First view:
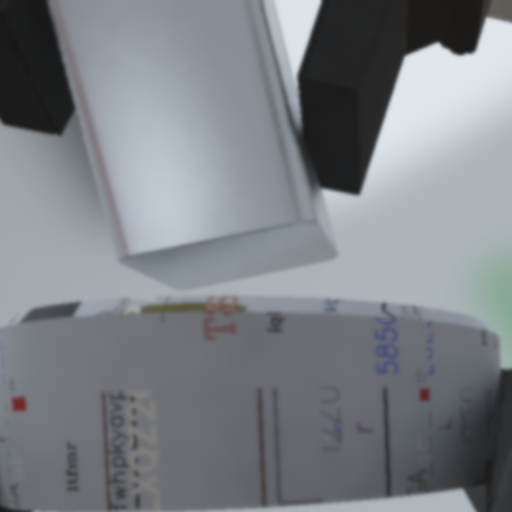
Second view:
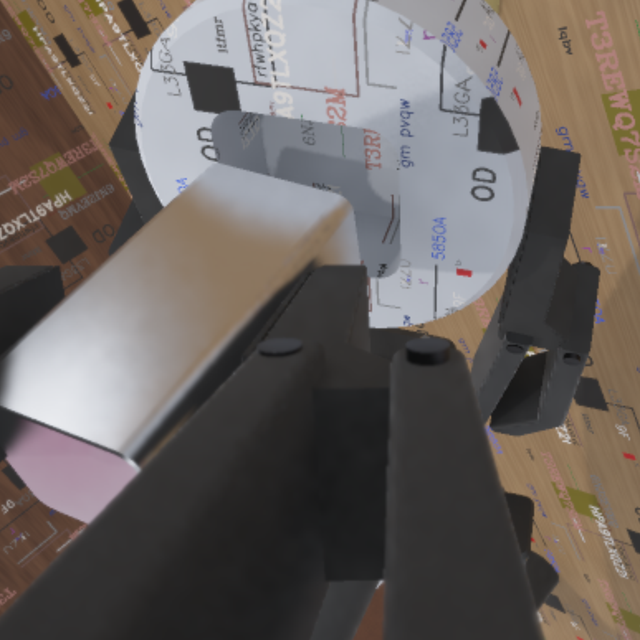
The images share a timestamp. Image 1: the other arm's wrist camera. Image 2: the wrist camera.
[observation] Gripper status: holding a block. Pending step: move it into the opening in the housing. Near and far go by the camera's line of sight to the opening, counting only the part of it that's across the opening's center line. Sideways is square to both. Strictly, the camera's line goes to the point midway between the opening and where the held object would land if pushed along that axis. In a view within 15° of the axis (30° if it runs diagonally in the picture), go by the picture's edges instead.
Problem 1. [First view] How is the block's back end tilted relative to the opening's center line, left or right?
left
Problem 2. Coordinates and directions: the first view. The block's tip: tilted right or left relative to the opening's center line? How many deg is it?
right, 12°
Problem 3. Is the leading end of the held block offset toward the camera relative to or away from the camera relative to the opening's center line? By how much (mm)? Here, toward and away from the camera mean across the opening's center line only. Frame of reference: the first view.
toward, 1.3 mm
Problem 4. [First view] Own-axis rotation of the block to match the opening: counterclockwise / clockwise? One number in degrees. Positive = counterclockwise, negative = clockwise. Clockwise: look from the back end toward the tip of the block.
-2
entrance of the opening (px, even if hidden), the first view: (247, 329)
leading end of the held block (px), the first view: (241, 260)
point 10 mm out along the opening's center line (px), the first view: (244, 268)
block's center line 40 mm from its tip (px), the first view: (176, 12)
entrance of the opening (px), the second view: (310, 200)
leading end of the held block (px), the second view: (291, 242)
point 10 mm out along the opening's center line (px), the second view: (293, 232)
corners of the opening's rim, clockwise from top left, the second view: (204, 105), (398, 133), (401, 282), (238, 256)
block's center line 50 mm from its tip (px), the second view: (111, 448)
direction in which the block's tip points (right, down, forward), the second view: [0.38, -0.67, 0.63]
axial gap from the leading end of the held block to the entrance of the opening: 11.1 mm
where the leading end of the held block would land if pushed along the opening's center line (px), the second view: (310, 206)
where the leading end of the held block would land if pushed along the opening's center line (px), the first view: (244, 328)
